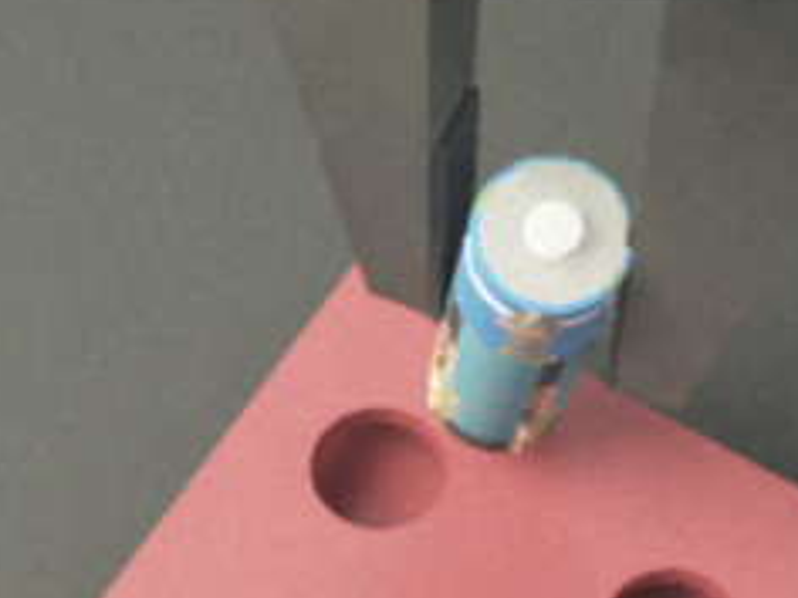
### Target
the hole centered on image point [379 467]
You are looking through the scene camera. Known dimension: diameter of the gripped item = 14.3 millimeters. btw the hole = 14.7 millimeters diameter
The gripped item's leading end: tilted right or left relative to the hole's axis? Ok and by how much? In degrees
Left, 4 degrees
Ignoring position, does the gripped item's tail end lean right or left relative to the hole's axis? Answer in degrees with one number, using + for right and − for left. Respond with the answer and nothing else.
4
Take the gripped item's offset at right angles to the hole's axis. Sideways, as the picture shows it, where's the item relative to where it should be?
Too far right
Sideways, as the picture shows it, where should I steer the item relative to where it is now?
Further left
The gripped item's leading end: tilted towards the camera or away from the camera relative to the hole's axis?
Away
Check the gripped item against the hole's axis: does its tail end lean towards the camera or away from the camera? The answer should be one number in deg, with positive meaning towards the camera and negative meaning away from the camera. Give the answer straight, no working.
14
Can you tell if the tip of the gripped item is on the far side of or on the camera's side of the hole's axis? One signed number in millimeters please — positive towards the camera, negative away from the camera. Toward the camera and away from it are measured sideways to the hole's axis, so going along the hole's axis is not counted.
-5.8
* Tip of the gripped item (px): [496, 387]
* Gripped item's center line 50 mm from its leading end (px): [553, 232]
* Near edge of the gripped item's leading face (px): [493, 453]
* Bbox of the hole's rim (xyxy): [309, 407, 448, 529]
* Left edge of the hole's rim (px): [309, 464]
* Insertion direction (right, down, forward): [0.02, 0.48, 0.88]
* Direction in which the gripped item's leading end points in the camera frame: [-0.03, 0.25, 0.97]
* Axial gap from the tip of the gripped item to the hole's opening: 7.9 mm
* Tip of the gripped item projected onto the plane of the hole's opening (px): [493, 423]
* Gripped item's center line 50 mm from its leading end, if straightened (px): [517, 106]
